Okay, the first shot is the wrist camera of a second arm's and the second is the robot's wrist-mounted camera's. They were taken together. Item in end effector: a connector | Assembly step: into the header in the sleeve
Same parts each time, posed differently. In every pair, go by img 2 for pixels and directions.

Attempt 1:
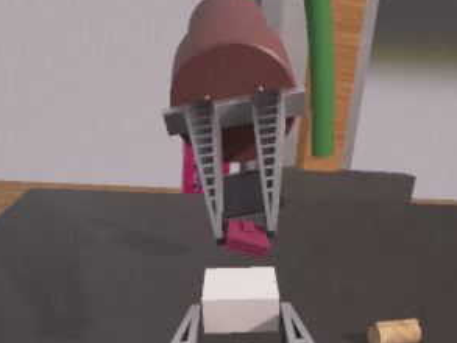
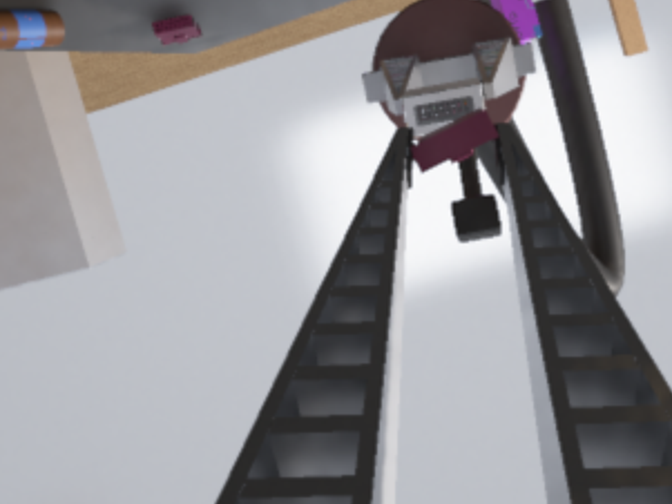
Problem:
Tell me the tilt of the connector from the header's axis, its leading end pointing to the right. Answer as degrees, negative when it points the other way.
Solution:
1.3

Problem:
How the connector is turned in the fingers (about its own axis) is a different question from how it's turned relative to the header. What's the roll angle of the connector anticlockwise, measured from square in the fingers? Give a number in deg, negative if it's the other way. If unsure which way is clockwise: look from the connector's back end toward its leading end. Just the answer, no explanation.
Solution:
24.1
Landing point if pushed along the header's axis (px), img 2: (456, 118)
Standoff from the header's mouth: 27 mm

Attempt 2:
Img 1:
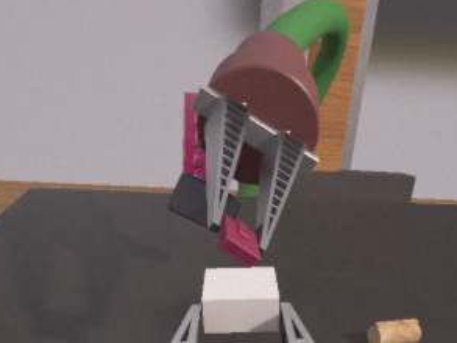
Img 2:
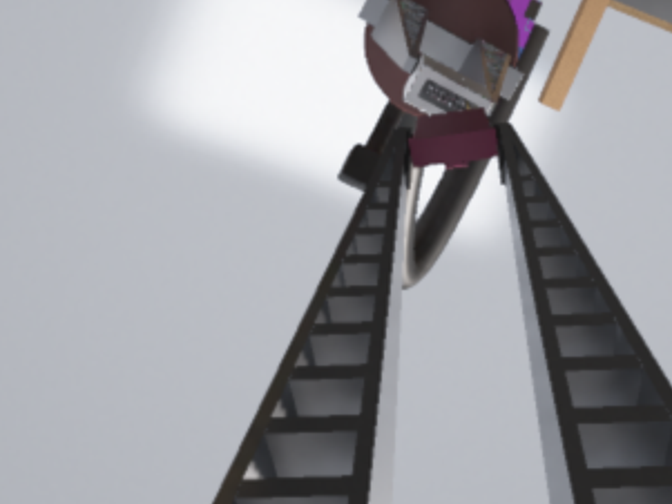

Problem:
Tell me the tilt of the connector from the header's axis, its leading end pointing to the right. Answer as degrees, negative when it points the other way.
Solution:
1.8

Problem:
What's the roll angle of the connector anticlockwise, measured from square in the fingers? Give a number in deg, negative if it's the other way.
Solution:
5.4
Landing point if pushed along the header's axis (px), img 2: (448, 101)
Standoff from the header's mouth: 28 mm

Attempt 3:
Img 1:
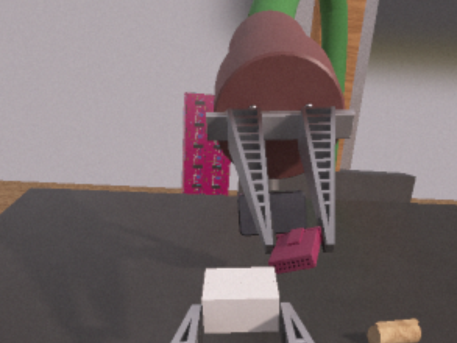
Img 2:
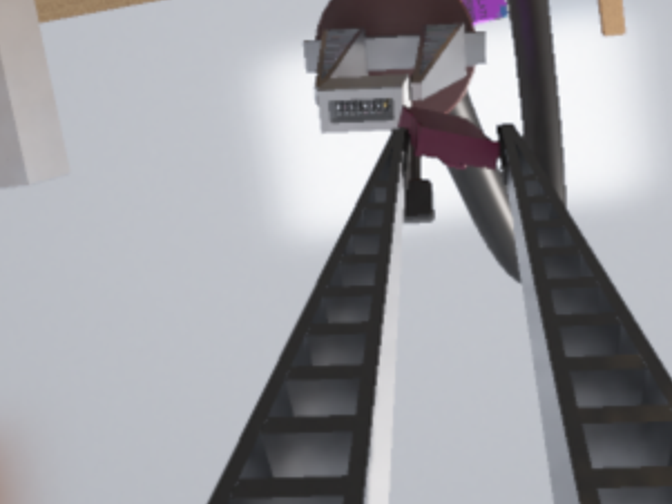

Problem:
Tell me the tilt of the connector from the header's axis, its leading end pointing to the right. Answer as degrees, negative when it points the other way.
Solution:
-14.5

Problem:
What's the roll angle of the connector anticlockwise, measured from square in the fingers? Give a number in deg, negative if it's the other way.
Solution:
-17.4
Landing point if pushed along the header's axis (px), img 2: (433, 113)
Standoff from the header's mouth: 11 mm

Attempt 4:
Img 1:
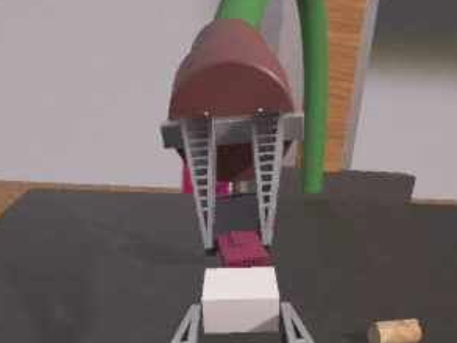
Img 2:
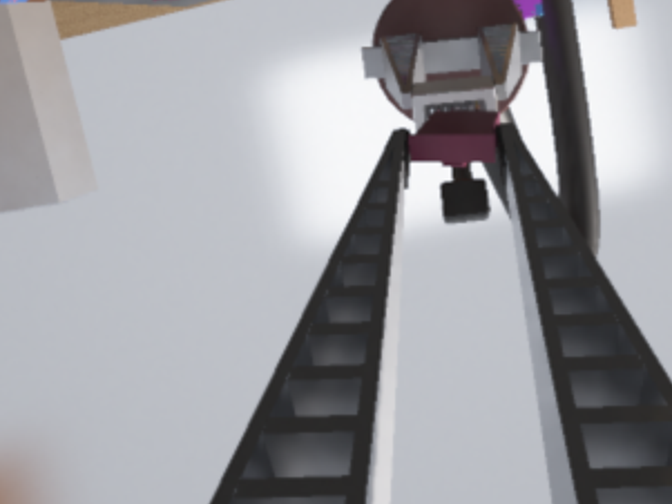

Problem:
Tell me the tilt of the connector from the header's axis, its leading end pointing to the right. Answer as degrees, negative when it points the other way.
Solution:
8.9

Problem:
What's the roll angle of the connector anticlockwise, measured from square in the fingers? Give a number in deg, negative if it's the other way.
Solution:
0.0
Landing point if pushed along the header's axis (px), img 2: (464, 108)
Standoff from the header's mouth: 19 mm

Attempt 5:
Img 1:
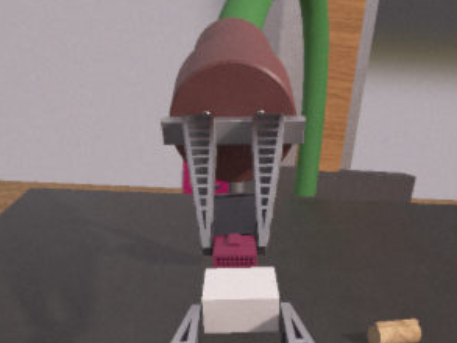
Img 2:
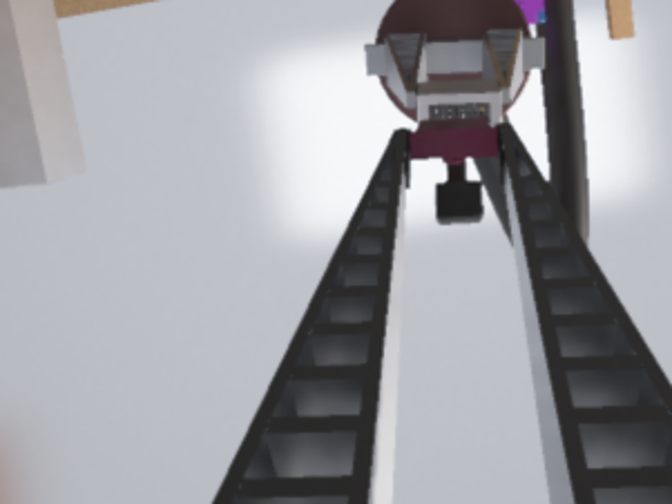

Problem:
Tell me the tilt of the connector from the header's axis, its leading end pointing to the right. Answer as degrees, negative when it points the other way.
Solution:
0.6

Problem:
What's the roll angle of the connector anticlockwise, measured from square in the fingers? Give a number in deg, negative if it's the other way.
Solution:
0.0
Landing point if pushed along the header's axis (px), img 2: (452, 115)
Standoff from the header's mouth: 19 mm

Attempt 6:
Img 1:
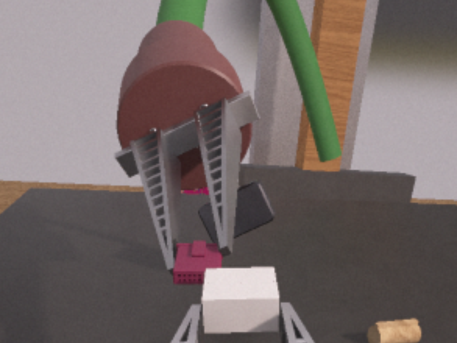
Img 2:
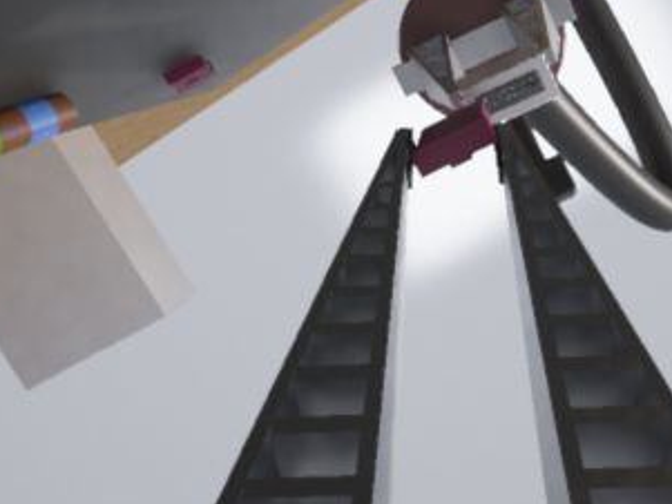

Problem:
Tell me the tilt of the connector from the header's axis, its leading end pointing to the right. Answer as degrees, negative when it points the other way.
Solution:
1.9

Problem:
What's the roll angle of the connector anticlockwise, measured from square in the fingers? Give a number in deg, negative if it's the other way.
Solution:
24.4
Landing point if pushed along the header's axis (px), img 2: (455, 120)
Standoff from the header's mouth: 5 mm
